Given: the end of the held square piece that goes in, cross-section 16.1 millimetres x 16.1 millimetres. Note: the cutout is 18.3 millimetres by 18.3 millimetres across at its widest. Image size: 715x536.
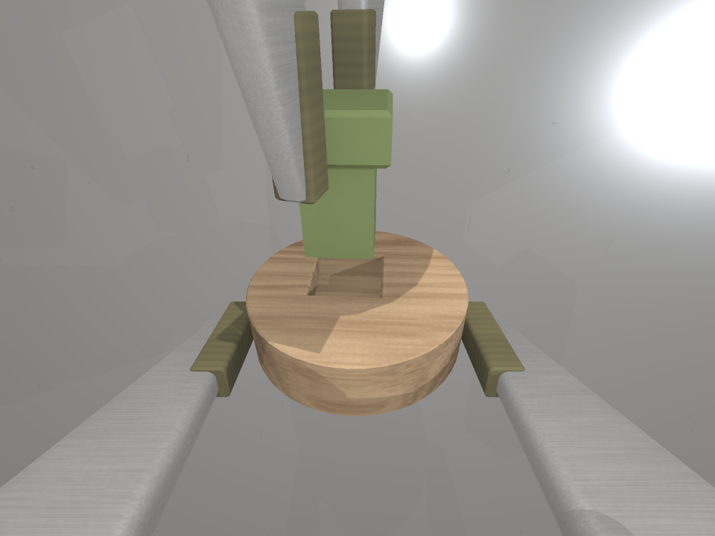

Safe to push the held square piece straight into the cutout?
Yes. It's lined up and straight, so slide it straight in.

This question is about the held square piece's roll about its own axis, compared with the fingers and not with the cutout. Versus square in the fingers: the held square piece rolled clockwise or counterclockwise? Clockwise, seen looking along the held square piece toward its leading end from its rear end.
Counterclockwise
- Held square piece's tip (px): [342, 240]
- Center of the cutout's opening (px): [346, 273]
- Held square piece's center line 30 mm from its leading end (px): [337, 115]
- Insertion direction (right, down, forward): [0.01, 0.82, 0.57]
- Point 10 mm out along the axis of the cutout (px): [345, 241]
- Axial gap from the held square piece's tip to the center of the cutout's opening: 10.2 mm
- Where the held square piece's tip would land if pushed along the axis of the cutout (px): [344, 273]
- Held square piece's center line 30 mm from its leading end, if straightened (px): [337, 115]
